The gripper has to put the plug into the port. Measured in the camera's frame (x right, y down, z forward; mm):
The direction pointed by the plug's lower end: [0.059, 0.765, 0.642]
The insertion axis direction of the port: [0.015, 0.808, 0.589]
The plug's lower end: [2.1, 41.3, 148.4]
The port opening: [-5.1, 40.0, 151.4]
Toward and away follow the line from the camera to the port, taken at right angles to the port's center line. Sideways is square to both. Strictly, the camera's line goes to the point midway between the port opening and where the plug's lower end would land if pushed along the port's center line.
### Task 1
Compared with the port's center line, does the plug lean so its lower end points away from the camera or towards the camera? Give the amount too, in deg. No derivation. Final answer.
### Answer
away, 3.9 deg
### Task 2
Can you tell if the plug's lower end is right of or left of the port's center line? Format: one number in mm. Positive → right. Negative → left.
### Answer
7.1
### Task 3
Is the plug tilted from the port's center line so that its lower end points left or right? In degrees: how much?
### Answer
right, 2.7 deg
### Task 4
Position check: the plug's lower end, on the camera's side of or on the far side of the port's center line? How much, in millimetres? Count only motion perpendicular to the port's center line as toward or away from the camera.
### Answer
camera's side, 3.4 mm
